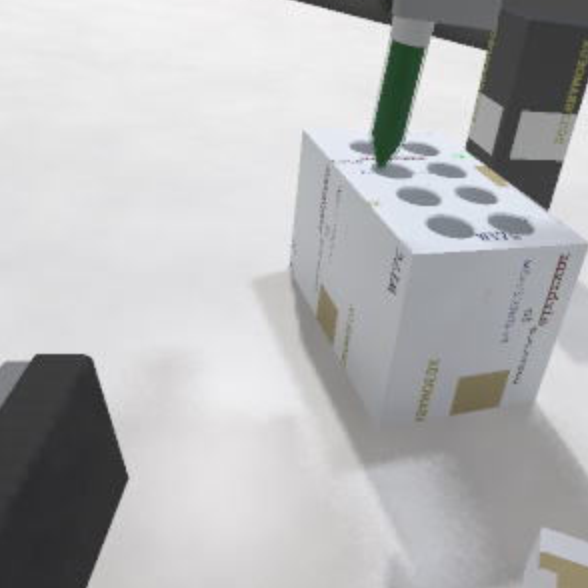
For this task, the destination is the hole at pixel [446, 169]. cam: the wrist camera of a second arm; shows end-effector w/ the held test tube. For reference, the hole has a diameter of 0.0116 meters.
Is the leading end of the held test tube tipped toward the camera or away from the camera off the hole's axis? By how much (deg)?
7° away
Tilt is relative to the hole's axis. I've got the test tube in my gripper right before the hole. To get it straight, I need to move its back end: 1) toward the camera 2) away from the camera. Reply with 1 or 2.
2
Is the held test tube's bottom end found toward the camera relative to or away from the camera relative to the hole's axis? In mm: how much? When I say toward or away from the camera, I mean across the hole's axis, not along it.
38.0 mm toward
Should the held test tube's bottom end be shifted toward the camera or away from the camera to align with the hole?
away
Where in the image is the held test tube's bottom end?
x=379, y=168
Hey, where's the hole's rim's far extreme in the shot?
x=447, y=163
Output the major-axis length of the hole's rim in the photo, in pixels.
41
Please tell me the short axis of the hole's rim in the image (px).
13
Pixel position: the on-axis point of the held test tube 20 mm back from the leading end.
x=399, y=84
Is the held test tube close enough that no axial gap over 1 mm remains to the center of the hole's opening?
no
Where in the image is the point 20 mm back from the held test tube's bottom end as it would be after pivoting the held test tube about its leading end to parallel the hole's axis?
x=394, y=80
